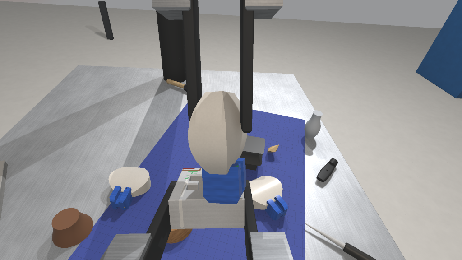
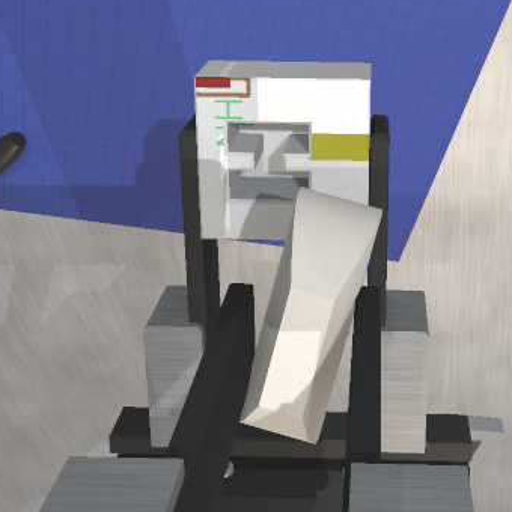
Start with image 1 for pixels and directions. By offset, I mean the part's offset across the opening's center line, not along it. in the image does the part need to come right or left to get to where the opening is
left
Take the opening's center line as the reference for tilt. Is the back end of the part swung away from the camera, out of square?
Yes
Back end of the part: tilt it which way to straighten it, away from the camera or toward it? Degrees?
Toward the camera, 9°
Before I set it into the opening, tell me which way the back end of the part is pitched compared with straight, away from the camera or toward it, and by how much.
Away from the camera by 9°
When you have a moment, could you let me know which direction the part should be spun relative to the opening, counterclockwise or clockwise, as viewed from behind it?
Counterclockwise
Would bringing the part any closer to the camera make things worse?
Yes
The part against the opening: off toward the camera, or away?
toward the camera
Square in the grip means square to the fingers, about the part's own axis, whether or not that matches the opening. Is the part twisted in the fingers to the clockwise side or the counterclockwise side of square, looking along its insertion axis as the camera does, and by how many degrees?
the clockwise side, 14 degrees
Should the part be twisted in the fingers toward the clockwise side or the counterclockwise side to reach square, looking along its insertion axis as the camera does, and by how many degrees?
the counterclockwise side, 14 degrees
